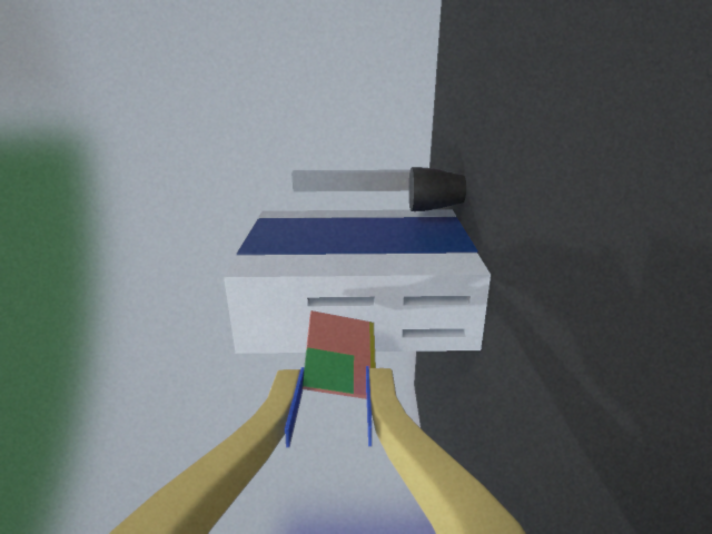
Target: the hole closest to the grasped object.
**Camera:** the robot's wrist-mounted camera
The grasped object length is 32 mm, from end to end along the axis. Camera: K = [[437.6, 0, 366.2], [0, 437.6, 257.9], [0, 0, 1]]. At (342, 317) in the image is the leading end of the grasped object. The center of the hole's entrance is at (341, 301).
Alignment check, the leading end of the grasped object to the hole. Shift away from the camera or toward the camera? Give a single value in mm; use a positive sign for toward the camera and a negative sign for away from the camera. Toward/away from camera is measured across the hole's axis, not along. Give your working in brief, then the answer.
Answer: Leading end at (342, 317), hole at (341, 301)
Gap along the axis ≈ 8.0 mm
Pushed straight in, it lands at (342, 306)
Its miss has a component of 5.1 px away from the camera
Scale that way ≈ 2.24 px/mm
Offset = 5.1 / 2.24 = 2.3 mm
So: 2.3

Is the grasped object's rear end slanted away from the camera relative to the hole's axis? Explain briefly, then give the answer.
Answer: Leading end at (342, 317)
30 mm back along its center line: (340, 388)
If it were straight, that would be at (339, 370)
The difference has a component of 19.9 px away from the camera
At about 2.54 px/mm, that's 19.9 / 2.54 = 7.8 mm
Its rear end leans asin(7.8 / 30) = 15° that way, so its leading end points toward the camera
So: yes

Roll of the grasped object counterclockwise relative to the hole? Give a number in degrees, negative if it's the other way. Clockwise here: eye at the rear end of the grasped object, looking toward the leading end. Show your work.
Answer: Across its leading end, its midline runs from (310, 311) to (373, 323)
Matched to the hole, that would run from (309, 318) to (374, 317)
So it's rolled about 17° clockwise
So: -17

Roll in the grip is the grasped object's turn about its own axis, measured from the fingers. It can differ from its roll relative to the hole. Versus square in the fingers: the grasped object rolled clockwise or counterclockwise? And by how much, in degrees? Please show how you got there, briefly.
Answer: Across its leading end, its midline runs from (310, 311) to (373, 323)
Square in the fingers, that would run from (309, 318) to (374, 317)
So it's rolled about 16° clockwise
So: clockwise, 16°

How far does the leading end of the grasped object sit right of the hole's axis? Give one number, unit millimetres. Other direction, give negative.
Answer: 0.8
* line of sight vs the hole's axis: 30°
